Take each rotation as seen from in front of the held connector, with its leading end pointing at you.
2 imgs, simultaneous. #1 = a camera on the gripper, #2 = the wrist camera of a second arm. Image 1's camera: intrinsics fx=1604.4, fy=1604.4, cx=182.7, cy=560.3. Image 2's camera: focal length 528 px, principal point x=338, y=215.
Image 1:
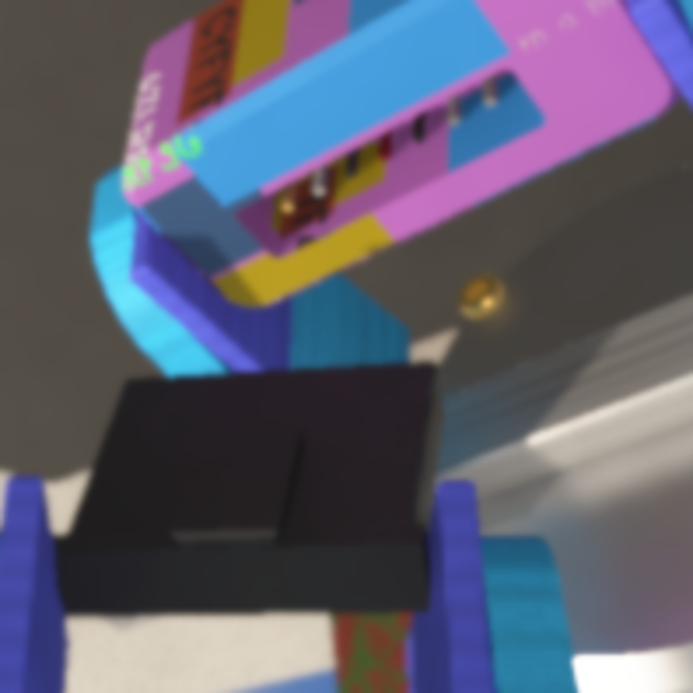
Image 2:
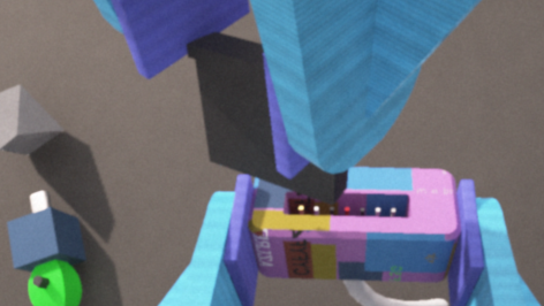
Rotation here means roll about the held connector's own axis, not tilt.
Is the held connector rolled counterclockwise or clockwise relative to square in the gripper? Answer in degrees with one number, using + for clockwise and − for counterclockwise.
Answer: 11
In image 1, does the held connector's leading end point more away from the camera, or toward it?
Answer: away
